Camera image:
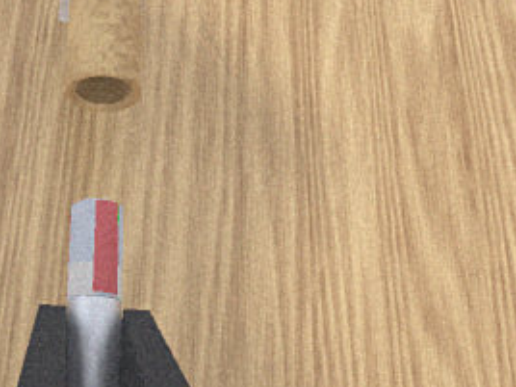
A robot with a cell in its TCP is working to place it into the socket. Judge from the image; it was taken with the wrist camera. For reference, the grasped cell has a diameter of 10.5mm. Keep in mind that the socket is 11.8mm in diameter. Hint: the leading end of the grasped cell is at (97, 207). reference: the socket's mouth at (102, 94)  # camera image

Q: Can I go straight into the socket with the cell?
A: Yes. It's lined up and straight, so push it straight in.
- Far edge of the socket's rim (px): (102, 108)
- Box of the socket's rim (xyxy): [75, 79, 130, 108]
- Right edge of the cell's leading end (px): (122, 208)
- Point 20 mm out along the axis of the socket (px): (99, 179)
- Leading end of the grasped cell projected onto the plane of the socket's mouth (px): (101, 94)
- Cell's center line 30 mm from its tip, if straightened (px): (92, 359)
